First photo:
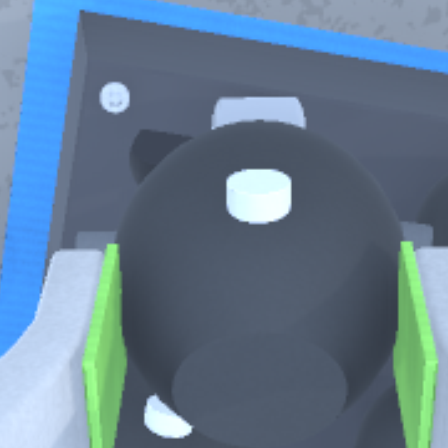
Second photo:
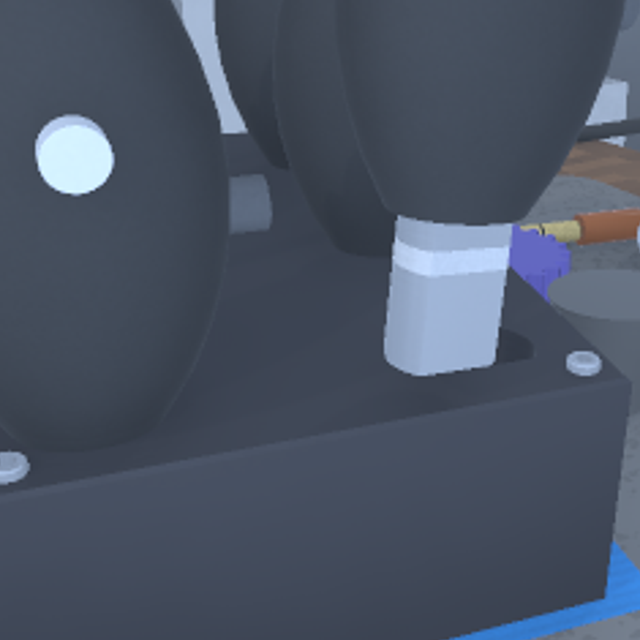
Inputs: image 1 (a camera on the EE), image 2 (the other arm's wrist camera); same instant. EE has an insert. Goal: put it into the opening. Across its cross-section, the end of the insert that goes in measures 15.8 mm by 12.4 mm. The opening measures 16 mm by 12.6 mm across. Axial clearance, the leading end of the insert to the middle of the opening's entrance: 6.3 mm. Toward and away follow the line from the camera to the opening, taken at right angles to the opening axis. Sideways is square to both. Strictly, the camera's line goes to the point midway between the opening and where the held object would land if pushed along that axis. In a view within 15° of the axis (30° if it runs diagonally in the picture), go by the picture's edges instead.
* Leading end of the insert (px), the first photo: [258, 121]
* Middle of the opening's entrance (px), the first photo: [174, 159]
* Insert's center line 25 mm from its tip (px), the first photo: [258, 181]
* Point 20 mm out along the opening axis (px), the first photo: [186, 196]
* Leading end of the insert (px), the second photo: [438, 360]
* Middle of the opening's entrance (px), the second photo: [484, 350]
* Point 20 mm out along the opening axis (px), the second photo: [492, 231]
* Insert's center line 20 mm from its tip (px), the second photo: [454, 222]
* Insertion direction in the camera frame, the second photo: [-0.04, 0.90, 0.44]
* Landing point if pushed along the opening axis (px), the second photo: [436, 398]
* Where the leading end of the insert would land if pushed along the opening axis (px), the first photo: [253, 111]
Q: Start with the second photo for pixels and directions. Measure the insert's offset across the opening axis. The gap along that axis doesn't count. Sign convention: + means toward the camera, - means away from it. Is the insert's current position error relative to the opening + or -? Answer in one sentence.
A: The error is +.
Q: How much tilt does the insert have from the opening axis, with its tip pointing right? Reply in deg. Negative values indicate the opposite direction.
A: -4
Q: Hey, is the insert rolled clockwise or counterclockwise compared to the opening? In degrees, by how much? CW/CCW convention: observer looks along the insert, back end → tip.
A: 12° counterclockwise
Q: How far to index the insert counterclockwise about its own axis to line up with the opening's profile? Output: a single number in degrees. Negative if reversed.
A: -12
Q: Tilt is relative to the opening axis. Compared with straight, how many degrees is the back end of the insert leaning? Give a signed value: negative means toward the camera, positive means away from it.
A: +10°
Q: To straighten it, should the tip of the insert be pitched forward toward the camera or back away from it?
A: The tip should be pitched back away from the camera.
